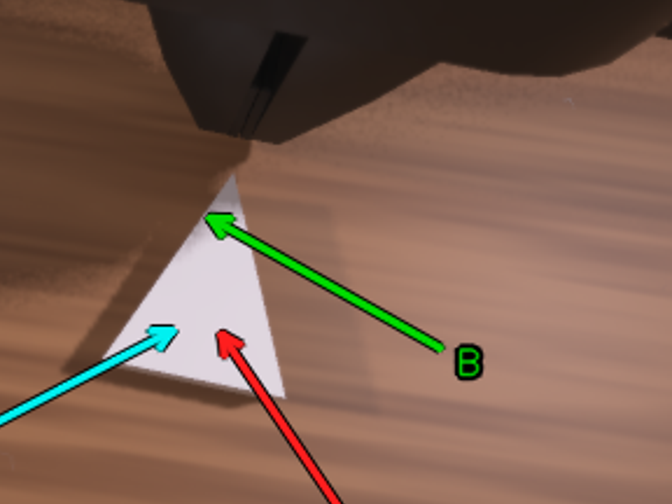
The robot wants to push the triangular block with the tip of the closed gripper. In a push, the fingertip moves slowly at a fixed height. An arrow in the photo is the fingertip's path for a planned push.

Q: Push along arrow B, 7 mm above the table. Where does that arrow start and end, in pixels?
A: From [439, 347] to [210, 217]

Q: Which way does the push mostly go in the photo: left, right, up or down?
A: left

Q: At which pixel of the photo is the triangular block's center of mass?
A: [203, 313]

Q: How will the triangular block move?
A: It slides, and turns counterclockwise by about 40° (seen from above).
